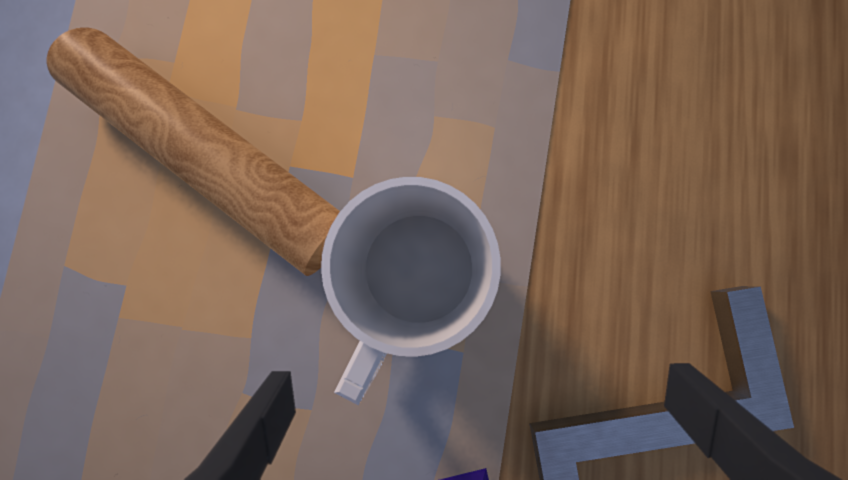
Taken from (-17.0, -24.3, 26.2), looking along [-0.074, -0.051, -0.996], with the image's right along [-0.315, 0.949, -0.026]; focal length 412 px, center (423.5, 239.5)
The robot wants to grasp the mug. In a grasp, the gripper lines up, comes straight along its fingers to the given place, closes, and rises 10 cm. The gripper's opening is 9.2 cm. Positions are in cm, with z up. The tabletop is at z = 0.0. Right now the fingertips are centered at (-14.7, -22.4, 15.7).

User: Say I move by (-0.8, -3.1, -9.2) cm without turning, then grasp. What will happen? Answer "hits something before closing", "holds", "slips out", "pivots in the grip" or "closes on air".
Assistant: holds

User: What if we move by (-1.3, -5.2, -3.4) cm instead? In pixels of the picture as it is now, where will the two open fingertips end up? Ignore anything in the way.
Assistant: (198, 276) and (469, 269)

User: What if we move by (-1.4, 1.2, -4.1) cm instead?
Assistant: (378, 331) and (645, 325)
